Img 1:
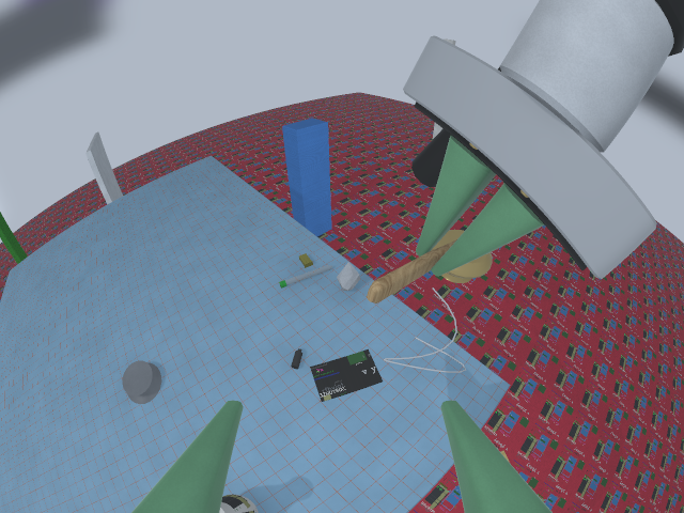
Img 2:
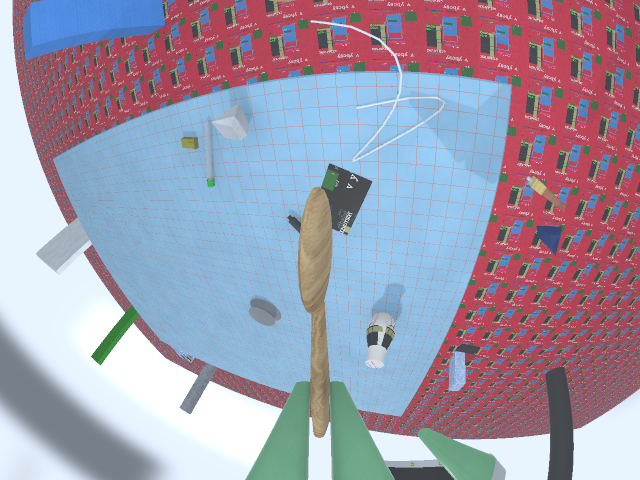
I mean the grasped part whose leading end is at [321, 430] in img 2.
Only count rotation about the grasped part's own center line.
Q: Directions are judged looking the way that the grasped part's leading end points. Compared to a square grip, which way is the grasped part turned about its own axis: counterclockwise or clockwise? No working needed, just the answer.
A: clockwise
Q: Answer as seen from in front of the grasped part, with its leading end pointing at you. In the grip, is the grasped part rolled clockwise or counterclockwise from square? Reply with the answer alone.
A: counterclockwise
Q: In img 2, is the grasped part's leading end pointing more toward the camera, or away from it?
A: away
